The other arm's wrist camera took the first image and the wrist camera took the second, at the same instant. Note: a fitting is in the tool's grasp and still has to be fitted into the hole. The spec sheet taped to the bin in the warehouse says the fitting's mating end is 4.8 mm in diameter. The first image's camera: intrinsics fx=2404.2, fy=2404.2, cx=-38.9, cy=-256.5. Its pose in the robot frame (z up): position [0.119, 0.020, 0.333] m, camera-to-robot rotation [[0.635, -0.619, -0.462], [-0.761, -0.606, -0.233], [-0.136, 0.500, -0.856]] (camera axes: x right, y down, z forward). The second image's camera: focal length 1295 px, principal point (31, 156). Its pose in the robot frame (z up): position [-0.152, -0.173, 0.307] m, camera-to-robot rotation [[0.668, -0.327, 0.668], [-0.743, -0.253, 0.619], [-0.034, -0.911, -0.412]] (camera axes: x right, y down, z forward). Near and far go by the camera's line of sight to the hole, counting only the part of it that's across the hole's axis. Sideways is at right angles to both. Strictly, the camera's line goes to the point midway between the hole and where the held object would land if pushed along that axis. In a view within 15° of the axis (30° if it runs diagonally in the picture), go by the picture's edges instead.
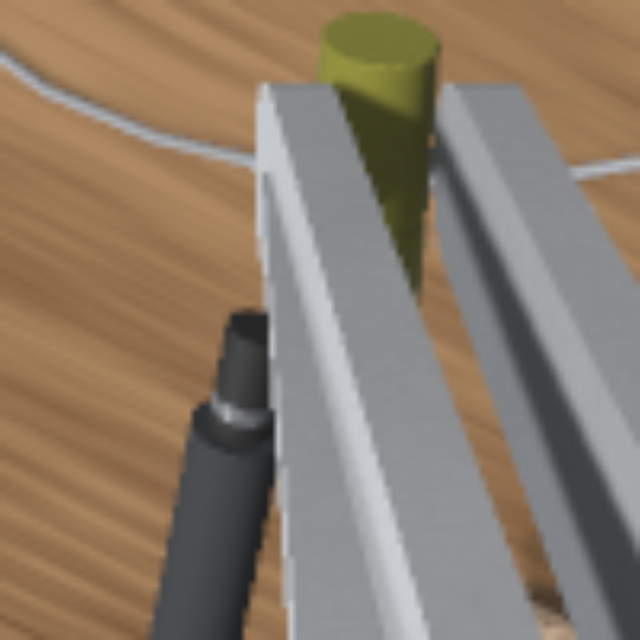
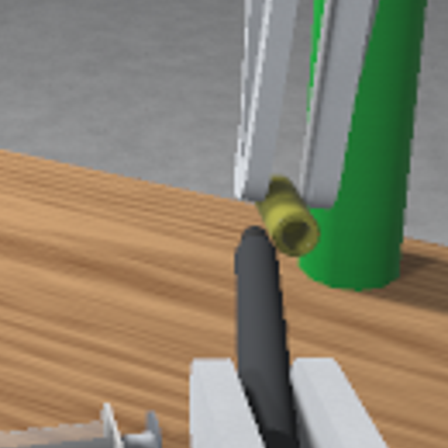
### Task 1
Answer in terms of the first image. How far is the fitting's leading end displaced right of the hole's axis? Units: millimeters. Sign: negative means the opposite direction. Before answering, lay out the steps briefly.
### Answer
Tip at (258, 326), hole at (359, 325)
Gap along the axis ≈ 0.9 mm
Pushed straight in, it lands at (258, 316)
Its miss has a component of 101.4 px left
Scale that way ≈ 13.64 px/mm
Offset = 101.4 / 13.64 = 7.4 mm
So: -7.4
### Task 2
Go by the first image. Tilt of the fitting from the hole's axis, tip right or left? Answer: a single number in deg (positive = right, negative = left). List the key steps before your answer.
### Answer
Tip at (258, 326)
20 mm back along its center line: (215, 540)
If it were straight, that would be at (246, 544)
The difference has a component of 31.8 px left
At about 13.0 px/mm, that's 31.8 / 13.0 = 2.4 mm
Its tail end leans asin(2.4 / 20) = 7° that way, so its tip points right
So: 7
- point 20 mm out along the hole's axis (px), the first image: (344, 544)
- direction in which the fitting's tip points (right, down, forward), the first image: [0.12, -0.92, -0.37]
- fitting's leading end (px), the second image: (255, 238)
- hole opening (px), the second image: (296, 235)
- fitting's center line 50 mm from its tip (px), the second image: (262, 354)
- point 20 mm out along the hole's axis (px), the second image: (318, 275)
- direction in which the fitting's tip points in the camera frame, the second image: [0.14, -0.26, 0.95]
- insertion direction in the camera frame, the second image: [0.02, -0.27, 0.96]
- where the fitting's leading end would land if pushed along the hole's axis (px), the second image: (254, 236)
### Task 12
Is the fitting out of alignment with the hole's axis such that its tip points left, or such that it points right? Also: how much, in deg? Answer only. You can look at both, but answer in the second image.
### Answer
right, 6°
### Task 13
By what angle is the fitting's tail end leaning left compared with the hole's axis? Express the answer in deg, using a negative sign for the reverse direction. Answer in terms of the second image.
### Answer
6
